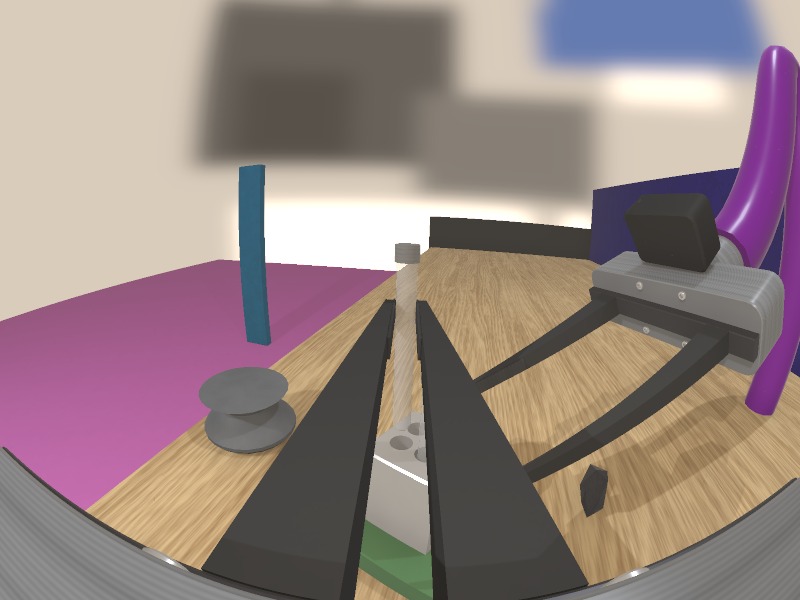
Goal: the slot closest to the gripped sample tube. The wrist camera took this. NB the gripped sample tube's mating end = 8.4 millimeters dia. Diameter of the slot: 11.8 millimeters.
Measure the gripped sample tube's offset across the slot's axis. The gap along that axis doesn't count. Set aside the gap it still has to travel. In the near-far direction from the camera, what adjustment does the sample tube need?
Move it farther from the camera.

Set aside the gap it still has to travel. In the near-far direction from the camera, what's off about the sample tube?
It's too near the camera.
